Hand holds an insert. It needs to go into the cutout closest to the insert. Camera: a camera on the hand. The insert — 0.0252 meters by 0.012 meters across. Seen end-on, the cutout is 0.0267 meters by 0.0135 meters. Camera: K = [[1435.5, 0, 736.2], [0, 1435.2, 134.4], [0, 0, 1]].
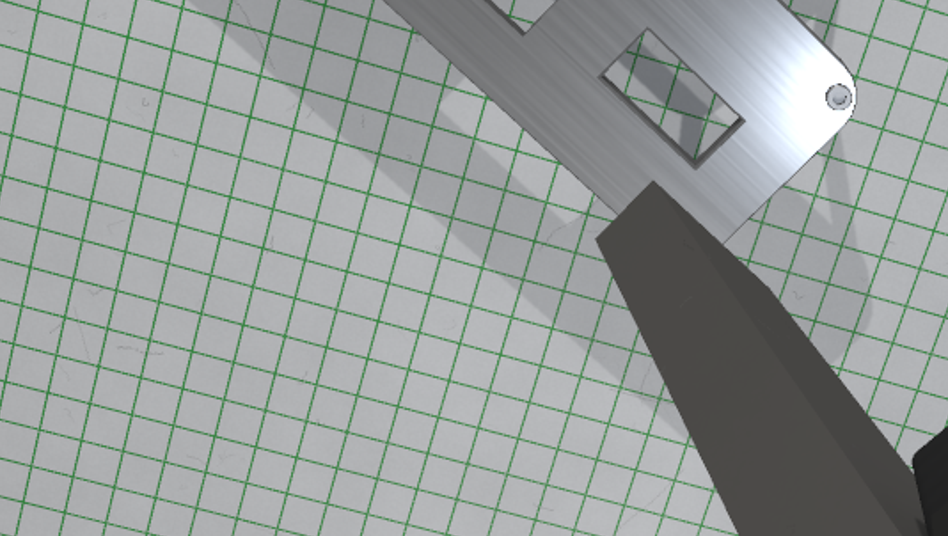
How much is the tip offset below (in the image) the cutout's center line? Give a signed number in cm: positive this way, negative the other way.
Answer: 0.6
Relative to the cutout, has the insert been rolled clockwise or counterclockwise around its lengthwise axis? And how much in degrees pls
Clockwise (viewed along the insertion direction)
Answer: Clockwise, 1 deg
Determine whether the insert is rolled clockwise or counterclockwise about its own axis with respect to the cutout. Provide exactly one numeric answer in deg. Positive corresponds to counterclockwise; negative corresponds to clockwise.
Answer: -1
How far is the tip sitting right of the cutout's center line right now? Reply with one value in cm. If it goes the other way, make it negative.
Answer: 0.1
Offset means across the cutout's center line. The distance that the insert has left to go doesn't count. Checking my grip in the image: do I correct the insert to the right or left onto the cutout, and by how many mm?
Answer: Left, 1 mm
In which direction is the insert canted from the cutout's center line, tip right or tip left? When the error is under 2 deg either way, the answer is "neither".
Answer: Left
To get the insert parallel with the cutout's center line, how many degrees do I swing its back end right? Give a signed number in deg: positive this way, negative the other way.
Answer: -11
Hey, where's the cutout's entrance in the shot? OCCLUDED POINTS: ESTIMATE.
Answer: [672, 99]
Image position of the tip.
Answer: [682, 261]
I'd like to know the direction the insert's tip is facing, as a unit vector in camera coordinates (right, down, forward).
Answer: [-0.24, -0.24, 0.94]
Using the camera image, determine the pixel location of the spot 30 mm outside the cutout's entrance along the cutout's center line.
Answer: [672, 136]
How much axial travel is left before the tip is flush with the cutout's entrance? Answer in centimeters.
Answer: Can't tell exactly when looking along the axis: about 6.8 to 9.8 cm. A look from the side would help.
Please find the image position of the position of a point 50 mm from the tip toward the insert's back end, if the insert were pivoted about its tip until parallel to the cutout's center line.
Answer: [687, 406]
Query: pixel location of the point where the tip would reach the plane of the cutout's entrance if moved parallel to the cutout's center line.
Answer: [677, 128]
